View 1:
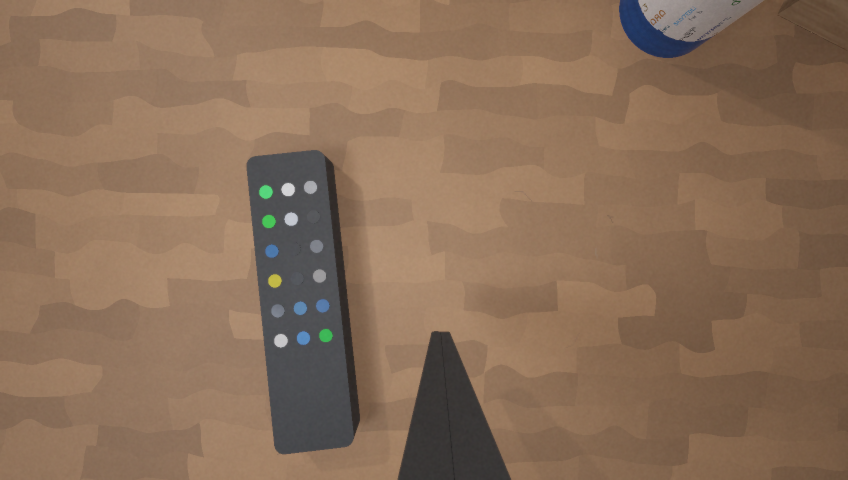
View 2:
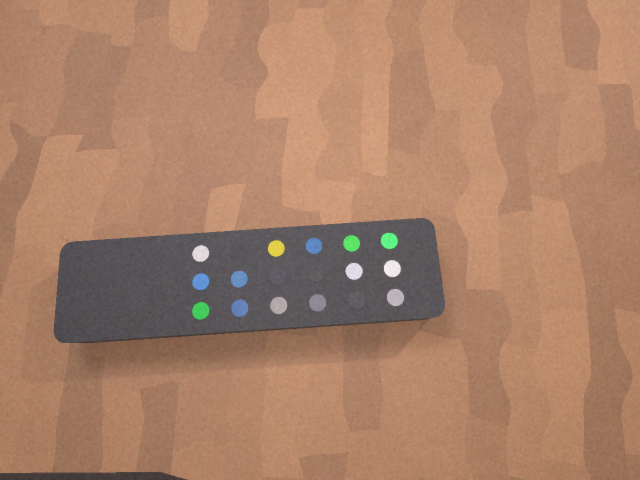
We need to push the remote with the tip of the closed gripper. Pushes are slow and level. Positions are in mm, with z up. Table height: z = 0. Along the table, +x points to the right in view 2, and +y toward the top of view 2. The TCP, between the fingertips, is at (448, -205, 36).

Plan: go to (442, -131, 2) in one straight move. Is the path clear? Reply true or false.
false
